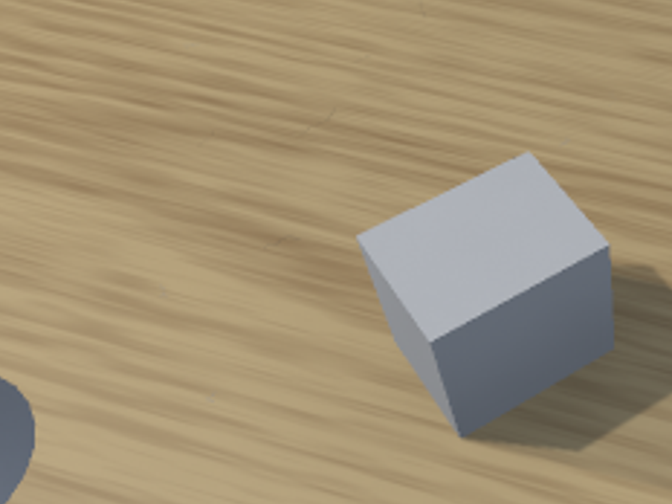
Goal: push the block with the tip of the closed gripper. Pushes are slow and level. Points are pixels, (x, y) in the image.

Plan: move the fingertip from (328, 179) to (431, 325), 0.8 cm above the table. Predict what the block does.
It slides, and turns counterclockwise by about 35° (seen from above).
